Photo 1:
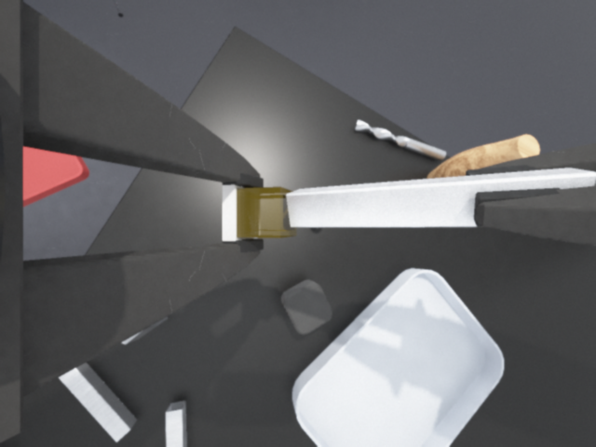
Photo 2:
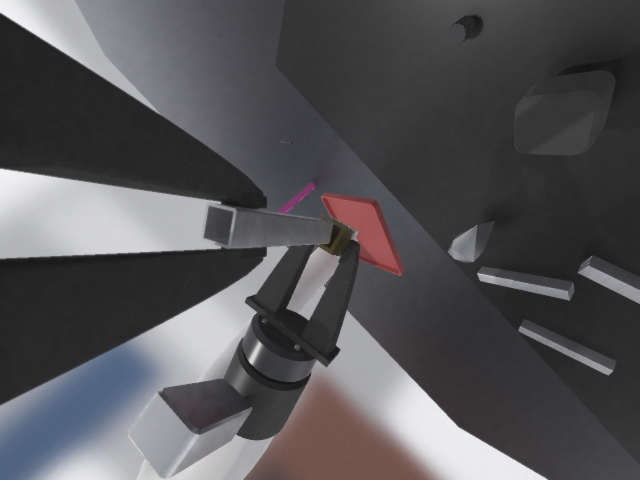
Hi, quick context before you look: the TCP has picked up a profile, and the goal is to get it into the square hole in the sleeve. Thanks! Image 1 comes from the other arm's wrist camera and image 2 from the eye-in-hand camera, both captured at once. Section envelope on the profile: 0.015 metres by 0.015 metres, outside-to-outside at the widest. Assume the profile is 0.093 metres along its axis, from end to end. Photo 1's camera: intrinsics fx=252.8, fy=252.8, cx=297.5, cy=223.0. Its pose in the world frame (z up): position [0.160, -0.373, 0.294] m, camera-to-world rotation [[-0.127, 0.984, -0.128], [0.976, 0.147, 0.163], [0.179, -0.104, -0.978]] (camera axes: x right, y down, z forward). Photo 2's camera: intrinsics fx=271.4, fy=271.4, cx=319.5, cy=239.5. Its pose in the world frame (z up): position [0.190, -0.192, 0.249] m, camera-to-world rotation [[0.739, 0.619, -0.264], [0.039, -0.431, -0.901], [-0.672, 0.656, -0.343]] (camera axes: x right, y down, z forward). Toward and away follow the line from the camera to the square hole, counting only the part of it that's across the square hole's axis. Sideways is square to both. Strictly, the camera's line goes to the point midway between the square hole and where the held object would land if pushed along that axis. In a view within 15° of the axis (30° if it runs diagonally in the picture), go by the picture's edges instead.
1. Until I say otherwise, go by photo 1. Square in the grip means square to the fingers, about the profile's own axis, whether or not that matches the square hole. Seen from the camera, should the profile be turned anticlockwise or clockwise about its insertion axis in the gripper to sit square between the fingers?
Anticlockwise
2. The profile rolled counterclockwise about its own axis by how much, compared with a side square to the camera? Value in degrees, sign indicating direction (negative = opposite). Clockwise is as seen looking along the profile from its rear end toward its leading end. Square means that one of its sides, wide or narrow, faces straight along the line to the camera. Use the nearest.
11
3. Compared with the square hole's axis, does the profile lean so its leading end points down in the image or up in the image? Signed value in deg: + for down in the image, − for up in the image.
1
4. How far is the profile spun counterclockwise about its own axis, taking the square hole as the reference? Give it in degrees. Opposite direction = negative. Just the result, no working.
16
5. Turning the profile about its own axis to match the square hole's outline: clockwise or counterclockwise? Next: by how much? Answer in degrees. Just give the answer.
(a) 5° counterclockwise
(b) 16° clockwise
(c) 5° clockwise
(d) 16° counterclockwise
b
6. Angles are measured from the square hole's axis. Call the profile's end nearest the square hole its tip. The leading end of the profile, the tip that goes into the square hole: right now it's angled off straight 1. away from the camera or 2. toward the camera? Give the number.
1
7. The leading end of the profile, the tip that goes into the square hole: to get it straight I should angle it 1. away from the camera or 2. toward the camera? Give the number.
2
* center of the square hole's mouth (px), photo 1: (289, 213)
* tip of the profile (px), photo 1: (296, 207)
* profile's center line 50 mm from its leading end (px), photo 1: (416, 202)
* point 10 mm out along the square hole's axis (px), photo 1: (310, 213)
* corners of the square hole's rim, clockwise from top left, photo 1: (283, 194), (294, 197), (294, 230), (283, 230)
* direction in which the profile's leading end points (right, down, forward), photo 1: [-0.89, 0.01, 0.45]
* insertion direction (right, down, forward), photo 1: [-0.95, 0.00, 0.31]
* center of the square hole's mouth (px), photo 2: (326, 233)
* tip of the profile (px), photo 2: (321, 230)
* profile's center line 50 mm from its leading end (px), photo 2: (281, 228)
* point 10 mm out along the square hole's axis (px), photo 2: (321, 231)
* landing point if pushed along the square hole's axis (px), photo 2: (323, 231)
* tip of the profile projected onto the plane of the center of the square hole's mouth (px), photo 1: (289, 207)
